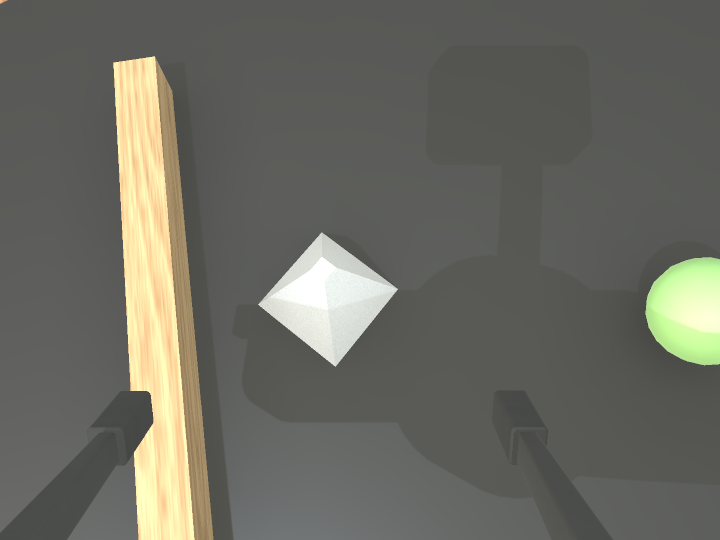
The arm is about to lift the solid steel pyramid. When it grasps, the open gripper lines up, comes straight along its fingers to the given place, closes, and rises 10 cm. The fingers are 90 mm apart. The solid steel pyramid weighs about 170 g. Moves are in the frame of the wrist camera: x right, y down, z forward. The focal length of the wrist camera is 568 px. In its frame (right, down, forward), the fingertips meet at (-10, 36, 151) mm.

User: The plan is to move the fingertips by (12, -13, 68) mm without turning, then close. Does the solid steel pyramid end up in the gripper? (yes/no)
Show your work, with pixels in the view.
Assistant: Open fingertips: (247, 329) and (481, 329)
Their height above the table: 8 mm
Way in: clear.
The fingers overlap it by 8 mm from their tips.
They meet a corner or a slope.
That's too steep for friction to hold.
Answer: no

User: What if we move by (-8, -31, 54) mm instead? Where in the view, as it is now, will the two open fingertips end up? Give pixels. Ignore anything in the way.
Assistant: (185, 284) and (435, 283)

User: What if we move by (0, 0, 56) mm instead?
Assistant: (209, 370) and (456, 369)

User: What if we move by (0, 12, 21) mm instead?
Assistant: (178, 429) and (475, 429)
